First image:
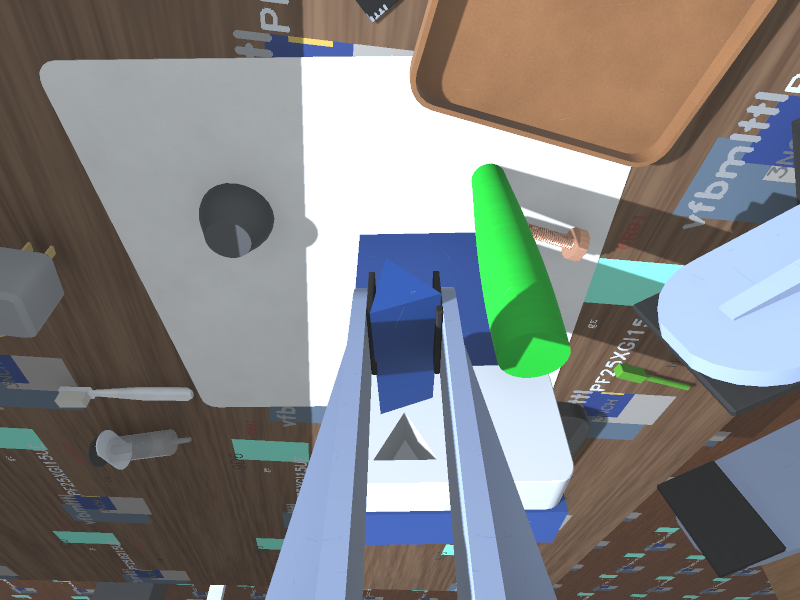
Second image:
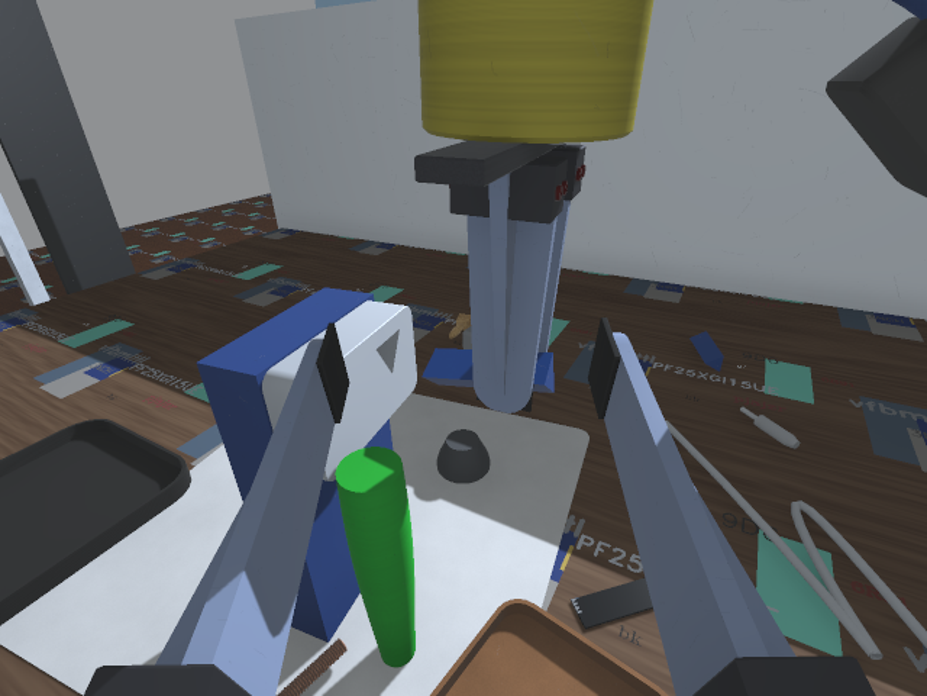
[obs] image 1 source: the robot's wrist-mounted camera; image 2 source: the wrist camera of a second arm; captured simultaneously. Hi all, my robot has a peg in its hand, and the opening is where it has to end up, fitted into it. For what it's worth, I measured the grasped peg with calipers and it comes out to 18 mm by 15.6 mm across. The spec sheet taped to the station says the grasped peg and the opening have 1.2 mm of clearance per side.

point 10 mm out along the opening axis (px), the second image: [408, 354]
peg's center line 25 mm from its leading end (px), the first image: [400, 352]
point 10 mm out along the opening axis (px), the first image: [404, 428]
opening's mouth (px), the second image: [389, 350]
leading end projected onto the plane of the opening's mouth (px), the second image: [391, 362]
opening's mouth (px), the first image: [405, 443]
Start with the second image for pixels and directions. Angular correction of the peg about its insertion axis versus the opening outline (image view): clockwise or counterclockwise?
clockwise
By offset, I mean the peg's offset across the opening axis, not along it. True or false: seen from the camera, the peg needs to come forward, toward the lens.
True
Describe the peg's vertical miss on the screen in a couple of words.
Too far down
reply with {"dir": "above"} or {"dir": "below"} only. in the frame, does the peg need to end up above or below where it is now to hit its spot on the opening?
{"dir": "above"}
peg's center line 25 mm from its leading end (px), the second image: [482, 372]
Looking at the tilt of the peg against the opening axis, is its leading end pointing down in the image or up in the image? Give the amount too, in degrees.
6.4° down
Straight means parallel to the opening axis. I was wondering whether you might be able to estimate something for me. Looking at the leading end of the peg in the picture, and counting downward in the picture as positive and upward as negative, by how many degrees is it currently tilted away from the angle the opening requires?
+6.4°
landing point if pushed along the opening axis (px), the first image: [402, 426]
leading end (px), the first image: [401, 392]
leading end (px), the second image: [432, 370]
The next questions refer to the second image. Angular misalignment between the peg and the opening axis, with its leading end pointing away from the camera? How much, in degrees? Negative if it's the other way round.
4.4
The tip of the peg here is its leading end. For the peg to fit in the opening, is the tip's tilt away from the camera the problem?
Yes
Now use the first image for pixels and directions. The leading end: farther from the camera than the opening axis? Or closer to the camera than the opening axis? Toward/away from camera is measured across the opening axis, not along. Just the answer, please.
farther
